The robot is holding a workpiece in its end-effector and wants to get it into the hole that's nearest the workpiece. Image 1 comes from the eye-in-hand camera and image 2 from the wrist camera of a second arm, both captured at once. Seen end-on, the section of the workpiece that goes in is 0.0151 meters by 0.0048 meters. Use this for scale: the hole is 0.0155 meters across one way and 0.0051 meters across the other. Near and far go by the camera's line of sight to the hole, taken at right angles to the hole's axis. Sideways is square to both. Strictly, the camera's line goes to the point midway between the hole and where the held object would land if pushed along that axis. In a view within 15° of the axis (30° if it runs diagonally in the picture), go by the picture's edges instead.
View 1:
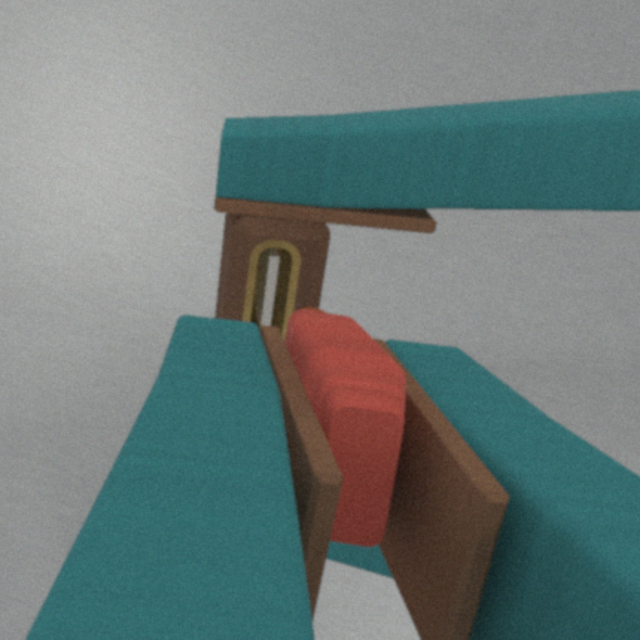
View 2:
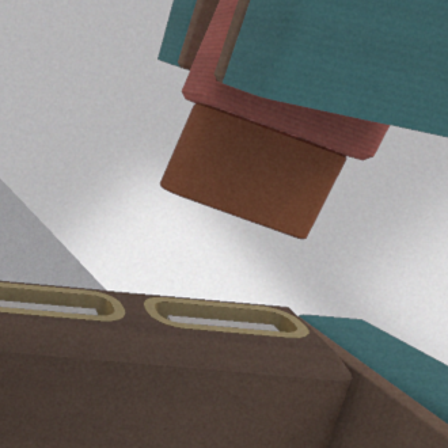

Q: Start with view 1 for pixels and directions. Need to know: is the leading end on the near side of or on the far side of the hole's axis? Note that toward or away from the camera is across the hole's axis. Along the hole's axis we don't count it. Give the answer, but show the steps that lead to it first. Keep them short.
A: View 1: leading end at [305, 362], hole at [270, 296]
View 2: leading end at [231, 212], hole at [224, 316]
Let g be the gap along the axis, d the offset away from view 1's camera, and s the offset to the right in view 1
s ≈ 1.7 mm
In view 1 it looks 9.8 mm out along the axis: 0.41 g + 0.91 d - 0.02 s = 9.8
In view 2 it looks 10.1 mm out along the axis: 0.92 g - 0.3 d - 0.25 s = 10.1
Solving: g = 13.0 mm, d = 4.9 mm
Answer: far side
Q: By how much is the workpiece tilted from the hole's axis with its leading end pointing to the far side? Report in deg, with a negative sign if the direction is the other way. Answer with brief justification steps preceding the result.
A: Leading end at [305, 362]
30 mm back along its center line: [343, 444]
If it were straight, that would be at [358, 515]
The difference has a component of 65.1 px to the near side
At about 8.8 px/mm, that's 65.1 / 8.8 = 7.4 mm
Its rear end leans asin(7.4 / 30) = 14° that way, so its leading end points to the far side
Answer: +14
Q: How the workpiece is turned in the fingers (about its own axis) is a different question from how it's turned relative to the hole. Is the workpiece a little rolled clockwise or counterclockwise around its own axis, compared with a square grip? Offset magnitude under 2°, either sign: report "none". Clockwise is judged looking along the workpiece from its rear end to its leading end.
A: none
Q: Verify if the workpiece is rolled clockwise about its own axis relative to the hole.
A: yes
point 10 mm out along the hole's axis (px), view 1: [279, 325]
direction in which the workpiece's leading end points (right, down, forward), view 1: [0.07, -0.12, 0.99]
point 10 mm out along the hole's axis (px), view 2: [247, 232]
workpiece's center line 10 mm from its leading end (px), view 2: [276, 116]
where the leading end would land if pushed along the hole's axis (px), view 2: [201, 329]
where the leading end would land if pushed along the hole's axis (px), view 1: [290, 321]
